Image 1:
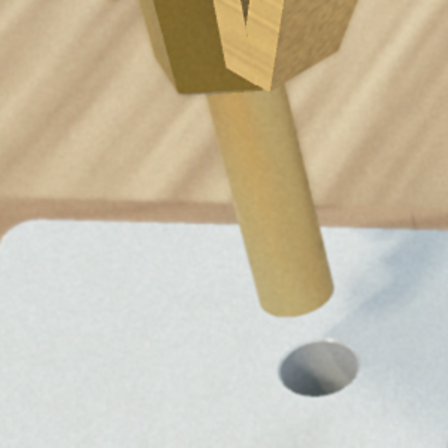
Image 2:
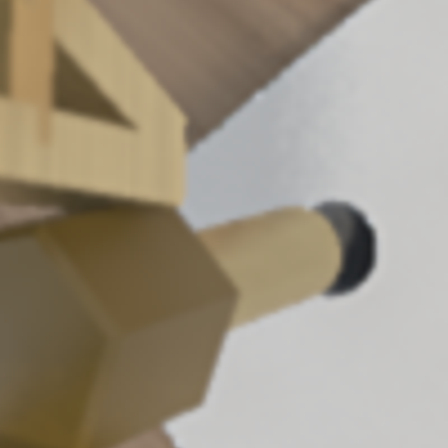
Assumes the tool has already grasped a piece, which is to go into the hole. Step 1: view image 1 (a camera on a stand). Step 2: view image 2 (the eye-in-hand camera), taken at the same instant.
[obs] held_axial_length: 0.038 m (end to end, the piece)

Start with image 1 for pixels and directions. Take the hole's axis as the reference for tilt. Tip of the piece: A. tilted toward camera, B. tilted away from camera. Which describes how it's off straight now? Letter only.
A
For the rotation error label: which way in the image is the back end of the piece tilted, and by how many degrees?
Left, 5°
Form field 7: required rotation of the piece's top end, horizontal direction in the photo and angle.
Right, 5°
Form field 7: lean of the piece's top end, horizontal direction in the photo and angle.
Left, 5°
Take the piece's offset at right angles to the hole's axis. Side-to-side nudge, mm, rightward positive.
1.0 mm
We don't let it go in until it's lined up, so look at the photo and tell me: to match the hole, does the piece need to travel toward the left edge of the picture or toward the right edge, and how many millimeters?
Toward the right edge, 1.0 mm
